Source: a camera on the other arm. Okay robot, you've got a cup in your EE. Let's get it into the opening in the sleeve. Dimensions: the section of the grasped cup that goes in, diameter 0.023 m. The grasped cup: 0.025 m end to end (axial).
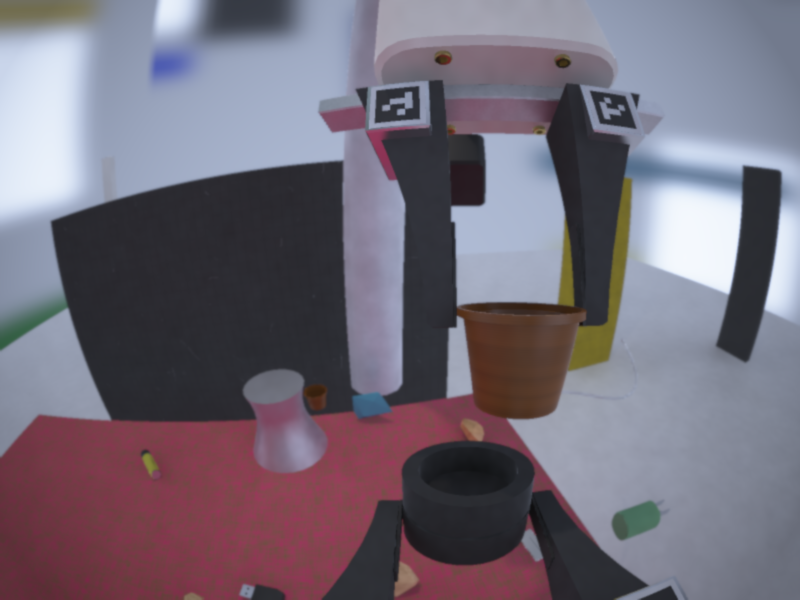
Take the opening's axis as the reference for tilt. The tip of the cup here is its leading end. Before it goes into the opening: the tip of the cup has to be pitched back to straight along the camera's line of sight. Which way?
Toward the lens

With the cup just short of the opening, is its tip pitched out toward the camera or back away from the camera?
Back away from the camera

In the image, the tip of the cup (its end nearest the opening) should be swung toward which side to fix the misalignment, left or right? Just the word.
right

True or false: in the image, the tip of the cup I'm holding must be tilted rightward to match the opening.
True

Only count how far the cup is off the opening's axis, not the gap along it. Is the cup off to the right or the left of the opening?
It's off to the right.

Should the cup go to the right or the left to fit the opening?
It should go to the left.

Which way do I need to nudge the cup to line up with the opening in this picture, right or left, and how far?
Left, 12.5 mm

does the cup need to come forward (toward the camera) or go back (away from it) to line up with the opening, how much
back, 4.8 mm
